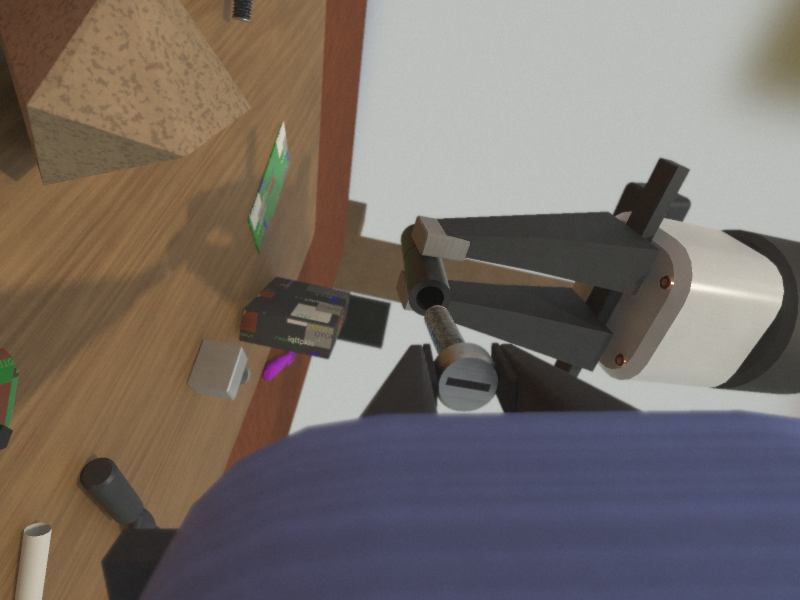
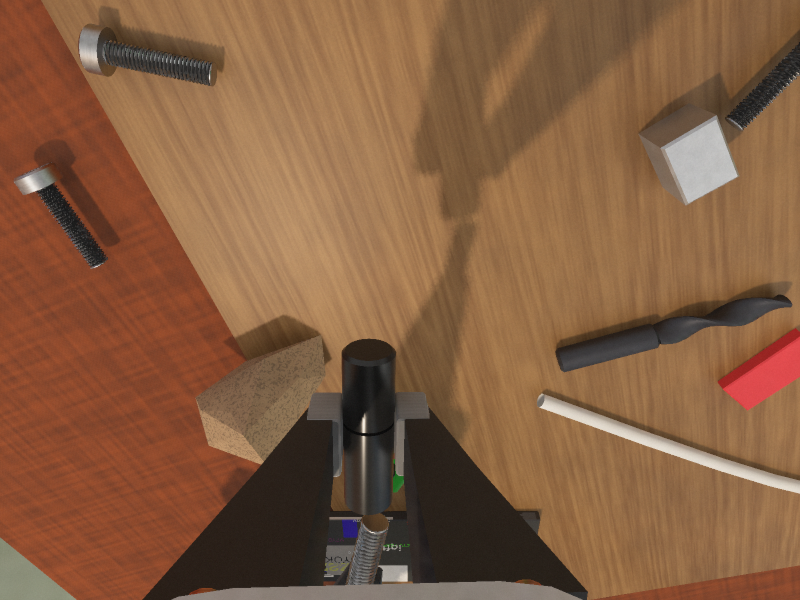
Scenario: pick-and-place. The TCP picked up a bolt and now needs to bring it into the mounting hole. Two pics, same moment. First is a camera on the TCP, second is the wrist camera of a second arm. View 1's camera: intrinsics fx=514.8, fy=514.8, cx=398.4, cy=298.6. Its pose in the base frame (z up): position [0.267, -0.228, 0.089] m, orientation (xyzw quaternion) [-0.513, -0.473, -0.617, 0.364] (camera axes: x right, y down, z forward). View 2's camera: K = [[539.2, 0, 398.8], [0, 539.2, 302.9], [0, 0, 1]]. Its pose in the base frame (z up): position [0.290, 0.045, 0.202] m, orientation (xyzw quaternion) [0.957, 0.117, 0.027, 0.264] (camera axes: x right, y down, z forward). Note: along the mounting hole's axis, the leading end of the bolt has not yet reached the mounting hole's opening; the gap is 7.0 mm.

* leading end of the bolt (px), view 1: (436, 317)
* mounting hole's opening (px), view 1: (430, 298)
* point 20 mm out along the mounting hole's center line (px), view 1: (437, 335)
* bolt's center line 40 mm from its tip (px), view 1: (467, 382)
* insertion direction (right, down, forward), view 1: [-0.05, -0.51, 0.86]
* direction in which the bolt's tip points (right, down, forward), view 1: [-0.11, -0.34, 0.93]
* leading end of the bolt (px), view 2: (375, 521)
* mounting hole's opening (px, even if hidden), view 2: (368, 497)
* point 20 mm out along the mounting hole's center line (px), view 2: (368, 550)
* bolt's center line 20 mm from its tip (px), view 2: (362, 573)
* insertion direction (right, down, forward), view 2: [0.02, -0.92, -0.39]
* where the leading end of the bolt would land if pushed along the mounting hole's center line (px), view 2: (375, 501)
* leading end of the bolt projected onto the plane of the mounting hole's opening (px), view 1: (434, 304)
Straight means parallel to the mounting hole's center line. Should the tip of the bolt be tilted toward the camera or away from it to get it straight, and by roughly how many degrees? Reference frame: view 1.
Toward the camera, 9°
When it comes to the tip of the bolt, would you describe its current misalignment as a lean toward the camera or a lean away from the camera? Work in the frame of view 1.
Away
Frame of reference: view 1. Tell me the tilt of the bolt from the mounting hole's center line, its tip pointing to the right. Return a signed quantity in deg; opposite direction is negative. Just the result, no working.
-5
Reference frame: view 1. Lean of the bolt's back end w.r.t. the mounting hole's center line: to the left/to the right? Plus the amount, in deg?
right, 5°
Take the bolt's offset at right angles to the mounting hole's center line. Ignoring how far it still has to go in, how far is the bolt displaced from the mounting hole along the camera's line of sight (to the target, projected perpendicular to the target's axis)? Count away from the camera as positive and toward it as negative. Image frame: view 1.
+2.6 mm
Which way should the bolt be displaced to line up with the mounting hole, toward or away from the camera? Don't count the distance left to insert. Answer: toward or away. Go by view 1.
toward
